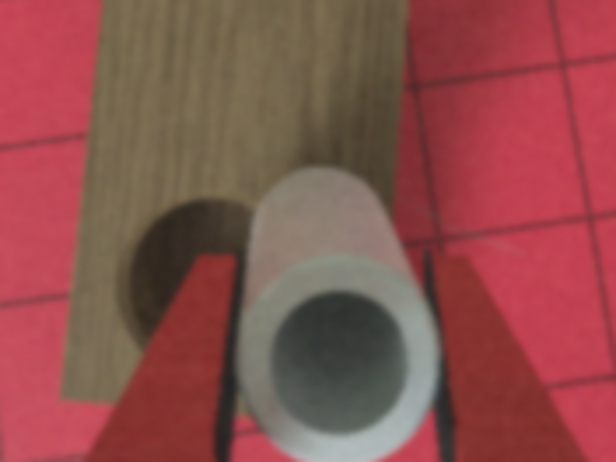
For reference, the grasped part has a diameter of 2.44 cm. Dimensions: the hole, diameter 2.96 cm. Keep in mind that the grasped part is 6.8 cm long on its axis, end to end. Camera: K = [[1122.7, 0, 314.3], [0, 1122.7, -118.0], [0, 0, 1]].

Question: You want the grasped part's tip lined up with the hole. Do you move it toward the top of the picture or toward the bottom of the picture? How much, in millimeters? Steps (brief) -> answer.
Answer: Tip at (320, 236), hole at (209, 284)
Gap along the axis ≈ 0.9 mm
Pushed straight in, it lands at (320, 235)
Its miss has a component of 48.8 px toward the top of the picture
Scale that way ≈ 5.8 px/mm
Offset = 48.8 / 5.8 = 8.4 mm
=> down, 8.4 mm
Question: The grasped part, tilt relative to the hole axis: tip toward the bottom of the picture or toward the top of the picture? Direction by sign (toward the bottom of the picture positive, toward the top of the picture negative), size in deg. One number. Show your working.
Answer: Tip at (320, 236)
50 mm back along its center line: (332, 317)
If it were straight, that would be at (316, 298)
The difference has a component of 18.9 px toward the bottom of the picture
At about 7.77 px/mm, that's 18.9 / 7.77 = 2.4 mm
Its back end leans asin(2.4 / 50) = 3° that way, so its tip points toward the top of the picture
=> -3
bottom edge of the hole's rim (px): (207, 371)
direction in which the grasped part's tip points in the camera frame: [-0.03, 0.10, 0.99]
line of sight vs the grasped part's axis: 12°
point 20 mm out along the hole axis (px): (195, 310)
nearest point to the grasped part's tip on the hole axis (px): (208, 285)
